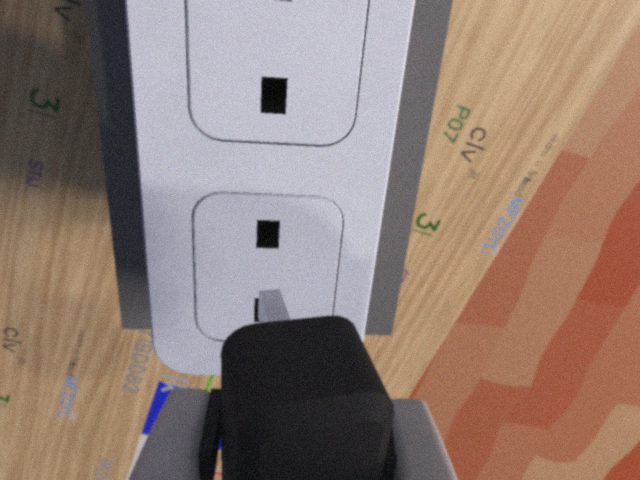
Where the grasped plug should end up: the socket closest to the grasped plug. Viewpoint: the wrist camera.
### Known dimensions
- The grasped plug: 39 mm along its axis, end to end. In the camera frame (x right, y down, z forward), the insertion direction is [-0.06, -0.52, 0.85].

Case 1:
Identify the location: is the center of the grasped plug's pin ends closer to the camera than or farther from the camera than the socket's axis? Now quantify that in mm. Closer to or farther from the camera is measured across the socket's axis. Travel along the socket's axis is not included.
Farther, 0.2 mm
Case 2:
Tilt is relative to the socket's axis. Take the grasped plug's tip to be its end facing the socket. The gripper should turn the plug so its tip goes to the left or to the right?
So the tip goes to the right.
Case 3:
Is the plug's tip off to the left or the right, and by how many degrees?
The left, 12°
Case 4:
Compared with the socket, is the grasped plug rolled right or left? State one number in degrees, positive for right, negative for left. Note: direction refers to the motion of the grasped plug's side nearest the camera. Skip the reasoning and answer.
0
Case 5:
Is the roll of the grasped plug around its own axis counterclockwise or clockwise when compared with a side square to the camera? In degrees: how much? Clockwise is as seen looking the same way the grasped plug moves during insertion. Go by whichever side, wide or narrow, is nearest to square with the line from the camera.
Clockwise, 14 deg
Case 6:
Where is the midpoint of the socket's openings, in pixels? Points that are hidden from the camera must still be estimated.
[266, 273]
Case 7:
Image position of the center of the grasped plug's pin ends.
[266, 344]
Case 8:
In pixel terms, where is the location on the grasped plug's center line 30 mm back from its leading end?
[300, 464]
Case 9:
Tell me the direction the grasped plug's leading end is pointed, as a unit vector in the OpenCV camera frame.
[-0.26, -0.51, 0.82]
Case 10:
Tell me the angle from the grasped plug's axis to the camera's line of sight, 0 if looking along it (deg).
42 deg
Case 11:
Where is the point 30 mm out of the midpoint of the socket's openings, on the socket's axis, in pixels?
[263, 360]
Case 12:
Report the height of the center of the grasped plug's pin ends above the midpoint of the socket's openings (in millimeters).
25.2 mm
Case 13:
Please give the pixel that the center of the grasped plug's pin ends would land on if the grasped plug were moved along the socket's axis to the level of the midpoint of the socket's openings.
[268, 274]
